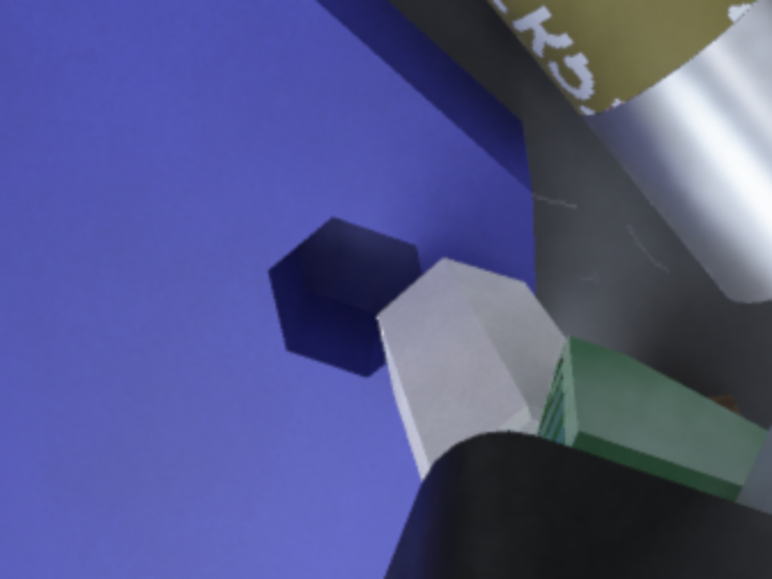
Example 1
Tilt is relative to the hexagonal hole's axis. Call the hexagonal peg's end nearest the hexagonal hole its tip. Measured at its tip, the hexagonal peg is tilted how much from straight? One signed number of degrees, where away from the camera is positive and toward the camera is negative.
+4.7°
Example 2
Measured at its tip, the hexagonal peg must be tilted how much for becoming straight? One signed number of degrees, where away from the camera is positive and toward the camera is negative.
-4.7°
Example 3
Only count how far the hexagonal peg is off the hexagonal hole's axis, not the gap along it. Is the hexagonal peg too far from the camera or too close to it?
Too far from the camera, by 2.3 mm.
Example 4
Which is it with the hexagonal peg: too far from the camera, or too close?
Too far from the camera, 2.3 mm.
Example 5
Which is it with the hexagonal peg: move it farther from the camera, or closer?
Move it closer to the camera, 2.3 mm.
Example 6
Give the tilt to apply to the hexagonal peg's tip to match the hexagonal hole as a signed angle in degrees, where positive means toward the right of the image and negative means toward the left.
+9.1°
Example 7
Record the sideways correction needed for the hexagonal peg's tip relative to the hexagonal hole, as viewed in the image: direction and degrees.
Right, 9.1°
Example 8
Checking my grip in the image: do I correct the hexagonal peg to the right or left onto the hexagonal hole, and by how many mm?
Left, 13.7 mm
